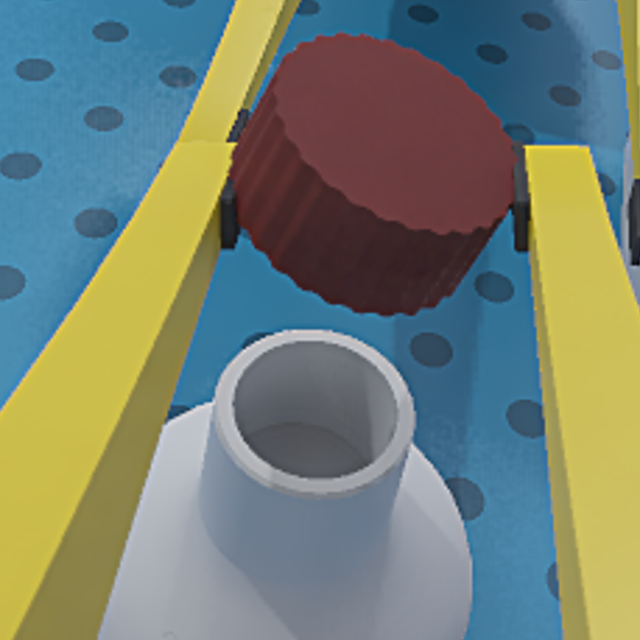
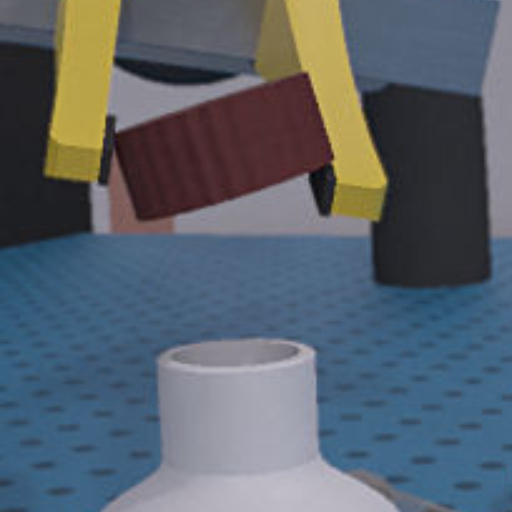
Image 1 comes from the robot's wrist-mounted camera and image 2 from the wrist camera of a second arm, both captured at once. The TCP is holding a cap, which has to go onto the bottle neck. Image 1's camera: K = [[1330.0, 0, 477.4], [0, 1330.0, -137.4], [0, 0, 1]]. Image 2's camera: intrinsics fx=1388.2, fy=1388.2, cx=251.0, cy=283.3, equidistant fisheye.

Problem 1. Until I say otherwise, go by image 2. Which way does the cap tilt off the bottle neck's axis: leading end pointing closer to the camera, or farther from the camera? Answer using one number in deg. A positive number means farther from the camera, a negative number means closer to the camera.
1
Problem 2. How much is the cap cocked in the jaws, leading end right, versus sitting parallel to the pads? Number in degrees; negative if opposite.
26
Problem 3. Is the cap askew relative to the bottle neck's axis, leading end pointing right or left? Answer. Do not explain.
right
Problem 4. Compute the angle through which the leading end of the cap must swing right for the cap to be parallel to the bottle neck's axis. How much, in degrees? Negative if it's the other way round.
-15
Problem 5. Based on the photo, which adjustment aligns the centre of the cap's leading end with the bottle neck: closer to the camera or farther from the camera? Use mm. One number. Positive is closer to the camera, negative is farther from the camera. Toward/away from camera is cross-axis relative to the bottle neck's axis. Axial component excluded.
-5.9
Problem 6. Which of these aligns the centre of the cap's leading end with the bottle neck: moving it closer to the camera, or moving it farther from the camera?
farther
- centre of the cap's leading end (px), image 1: (350, 207)
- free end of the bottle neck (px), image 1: (316, 406)
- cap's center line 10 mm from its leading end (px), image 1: (390, 141)
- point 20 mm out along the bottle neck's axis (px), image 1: (345, 274)
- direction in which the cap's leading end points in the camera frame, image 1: [-0.45, 0.79, 0.41]
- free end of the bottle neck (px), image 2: (235, 353)
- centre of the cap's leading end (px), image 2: (235, 188)
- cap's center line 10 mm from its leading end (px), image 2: (213, 118)
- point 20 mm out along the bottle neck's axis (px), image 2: (228, 212)
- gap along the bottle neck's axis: 23.6 mm
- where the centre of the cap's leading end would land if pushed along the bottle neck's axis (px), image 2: (244, 361)
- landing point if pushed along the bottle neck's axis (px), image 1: (316, 362)
